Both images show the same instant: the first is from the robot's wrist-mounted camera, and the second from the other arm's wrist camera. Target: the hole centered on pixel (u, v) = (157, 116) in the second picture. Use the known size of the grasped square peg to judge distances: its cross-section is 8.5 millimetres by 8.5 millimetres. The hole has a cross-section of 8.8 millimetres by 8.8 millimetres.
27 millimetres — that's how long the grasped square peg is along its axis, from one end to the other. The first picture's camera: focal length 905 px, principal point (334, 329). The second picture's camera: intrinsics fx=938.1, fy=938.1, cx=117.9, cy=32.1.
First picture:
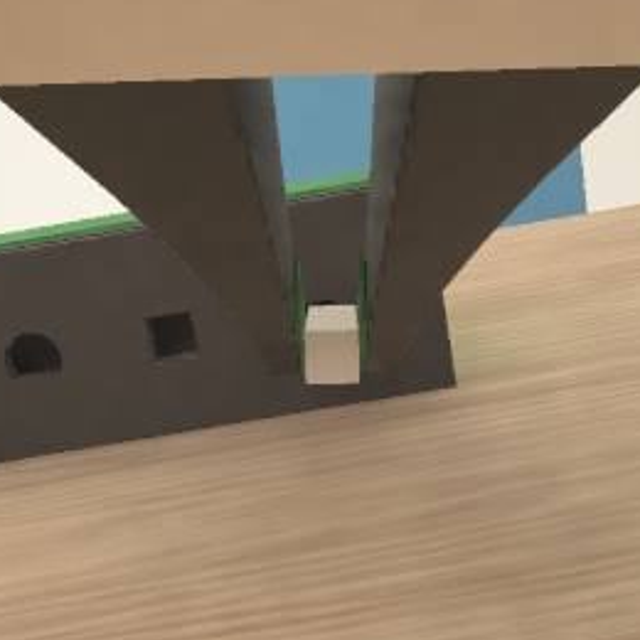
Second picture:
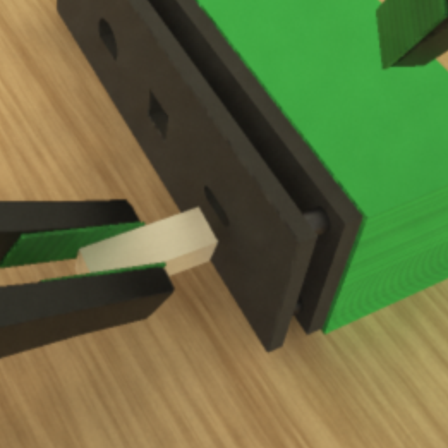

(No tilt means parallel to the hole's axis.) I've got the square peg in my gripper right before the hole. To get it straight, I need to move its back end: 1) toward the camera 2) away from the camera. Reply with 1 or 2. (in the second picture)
2
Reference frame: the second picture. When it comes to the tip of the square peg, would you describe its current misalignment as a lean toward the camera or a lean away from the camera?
Away
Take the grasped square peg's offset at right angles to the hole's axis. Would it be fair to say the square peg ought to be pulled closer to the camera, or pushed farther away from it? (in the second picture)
pushed
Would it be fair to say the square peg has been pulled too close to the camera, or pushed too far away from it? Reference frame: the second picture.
pulled
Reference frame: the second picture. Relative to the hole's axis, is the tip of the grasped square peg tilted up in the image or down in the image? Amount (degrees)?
Down, 2°
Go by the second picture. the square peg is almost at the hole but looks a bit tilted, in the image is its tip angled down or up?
its tip is angled down.
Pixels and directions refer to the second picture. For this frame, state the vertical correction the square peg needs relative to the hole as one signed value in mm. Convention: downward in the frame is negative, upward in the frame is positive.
+27.5 mm
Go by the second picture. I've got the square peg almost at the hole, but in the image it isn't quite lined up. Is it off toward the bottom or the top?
bottom
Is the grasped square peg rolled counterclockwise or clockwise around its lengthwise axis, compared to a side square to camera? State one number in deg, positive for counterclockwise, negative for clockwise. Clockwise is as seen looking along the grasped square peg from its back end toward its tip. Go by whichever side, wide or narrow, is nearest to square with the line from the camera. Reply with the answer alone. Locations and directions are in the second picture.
+22
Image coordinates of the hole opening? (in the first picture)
(171, 337)
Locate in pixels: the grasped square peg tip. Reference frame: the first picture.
(332, 328)
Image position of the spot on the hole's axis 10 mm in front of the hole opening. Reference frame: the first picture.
(162, 350)
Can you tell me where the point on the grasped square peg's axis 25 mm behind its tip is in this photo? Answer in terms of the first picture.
(332, 354)
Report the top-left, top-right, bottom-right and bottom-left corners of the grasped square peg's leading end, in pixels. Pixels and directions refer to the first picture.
(309, 306), (355, 304), (356, 349), (311, 351)
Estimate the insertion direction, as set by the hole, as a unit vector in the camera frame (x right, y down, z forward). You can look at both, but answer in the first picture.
[-0.01, -0.22, 0.98]
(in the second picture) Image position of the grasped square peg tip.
(203, 234)
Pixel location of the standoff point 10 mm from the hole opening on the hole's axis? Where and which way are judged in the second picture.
(118, 129)
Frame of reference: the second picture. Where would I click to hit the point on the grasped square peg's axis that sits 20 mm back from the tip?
(117, 265)
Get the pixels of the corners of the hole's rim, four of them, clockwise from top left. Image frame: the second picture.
(150, 90), (167, 116), (165, 141), (148, 115)
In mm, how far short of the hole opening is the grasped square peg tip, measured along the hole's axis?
4.8 mm
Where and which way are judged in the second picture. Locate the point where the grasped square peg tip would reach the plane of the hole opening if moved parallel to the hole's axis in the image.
(223, 226)
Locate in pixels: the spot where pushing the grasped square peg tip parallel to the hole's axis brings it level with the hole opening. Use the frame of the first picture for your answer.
(332, 322)
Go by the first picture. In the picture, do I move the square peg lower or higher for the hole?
Move it lower in the picture.
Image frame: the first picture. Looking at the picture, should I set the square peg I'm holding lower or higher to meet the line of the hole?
lower
